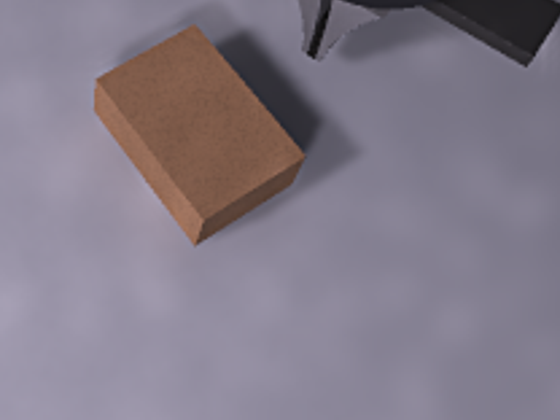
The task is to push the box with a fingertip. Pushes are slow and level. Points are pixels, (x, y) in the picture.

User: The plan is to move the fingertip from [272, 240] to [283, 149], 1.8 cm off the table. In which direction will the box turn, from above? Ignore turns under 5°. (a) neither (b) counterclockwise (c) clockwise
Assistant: b
